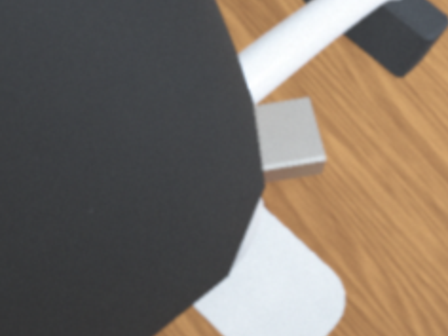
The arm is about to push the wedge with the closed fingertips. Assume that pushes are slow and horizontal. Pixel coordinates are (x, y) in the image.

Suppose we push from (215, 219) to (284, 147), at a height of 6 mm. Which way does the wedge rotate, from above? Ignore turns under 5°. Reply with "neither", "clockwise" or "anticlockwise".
clockwise
